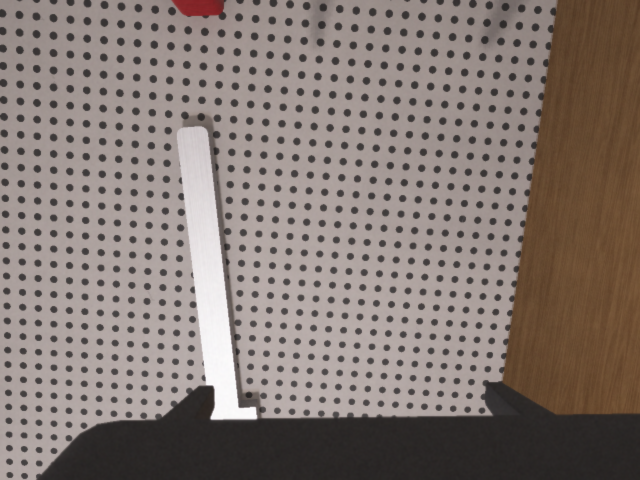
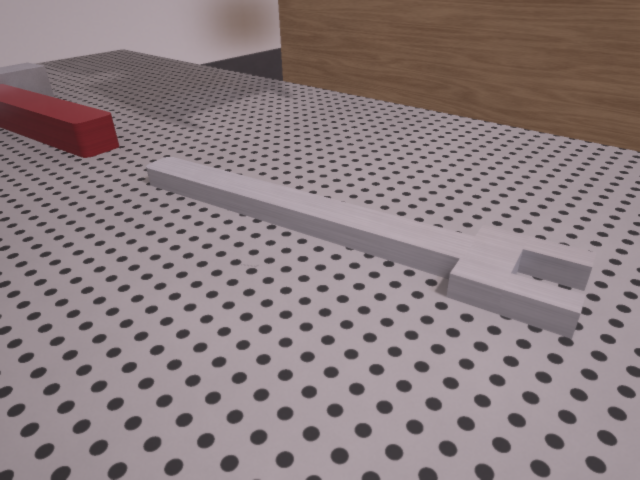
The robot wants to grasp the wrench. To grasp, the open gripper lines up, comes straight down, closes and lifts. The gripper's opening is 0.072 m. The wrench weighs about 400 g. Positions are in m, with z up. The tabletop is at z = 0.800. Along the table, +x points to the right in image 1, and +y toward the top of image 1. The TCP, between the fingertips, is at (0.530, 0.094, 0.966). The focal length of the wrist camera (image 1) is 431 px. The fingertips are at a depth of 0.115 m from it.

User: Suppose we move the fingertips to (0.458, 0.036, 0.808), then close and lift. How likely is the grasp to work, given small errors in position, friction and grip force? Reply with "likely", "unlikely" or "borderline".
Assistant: likely

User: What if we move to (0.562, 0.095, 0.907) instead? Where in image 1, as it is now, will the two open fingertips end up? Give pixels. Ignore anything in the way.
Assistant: (327, 322) and (505, 320)

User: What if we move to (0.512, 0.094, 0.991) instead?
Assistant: (103, 455) and (449, 450)
